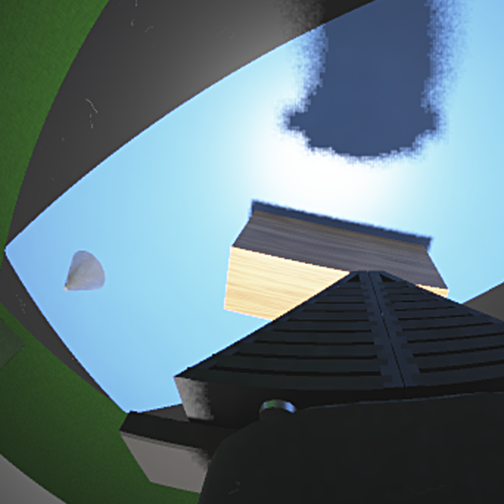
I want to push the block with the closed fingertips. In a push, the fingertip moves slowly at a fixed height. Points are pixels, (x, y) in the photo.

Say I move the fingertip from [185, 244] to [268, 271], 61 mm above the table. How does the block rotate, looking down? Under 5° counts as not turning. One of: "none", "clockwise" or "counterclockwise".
none
